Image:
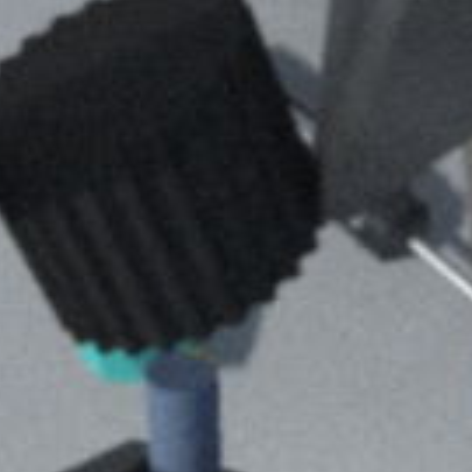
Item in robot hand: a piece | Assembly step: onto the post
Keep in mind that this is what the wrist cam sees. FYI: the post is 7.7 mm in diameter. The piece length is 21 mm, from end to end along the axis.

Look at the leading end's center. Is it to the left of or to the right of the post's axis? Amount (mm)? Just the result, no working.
1 mm right

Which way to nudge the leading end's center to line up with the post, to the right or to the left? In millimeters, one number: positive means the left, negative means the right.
1

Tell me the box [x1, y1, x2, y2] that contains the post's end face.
[143, 348, 218, 392]

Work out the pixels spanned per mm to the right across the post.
9.8

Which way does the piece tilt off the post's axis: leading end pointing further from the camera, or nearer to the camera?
Further

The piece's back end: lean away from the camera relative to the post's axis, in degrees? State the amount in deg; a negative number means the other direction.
-3

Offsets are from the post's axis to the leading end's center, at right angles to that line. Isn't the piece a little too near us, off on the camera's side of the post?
Yes

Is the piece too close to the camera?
Yes.

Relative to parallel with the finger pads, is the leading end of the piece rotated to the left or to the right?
Right

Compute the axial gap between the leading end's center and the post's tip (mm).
14

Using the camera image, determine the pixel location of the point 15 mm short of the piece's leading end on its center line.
(127, 125)

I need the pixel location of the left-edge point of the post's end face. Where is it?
(143, 372)

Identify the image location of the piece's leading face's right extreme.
(317, 209)

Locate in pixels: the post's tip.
(181, 370)

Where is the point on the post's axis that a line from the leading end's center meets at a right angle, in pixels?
(175, 249)

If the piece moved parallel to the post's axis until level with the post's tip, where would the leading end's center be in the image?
(194, 377)

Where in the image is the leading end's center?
(189, 255)
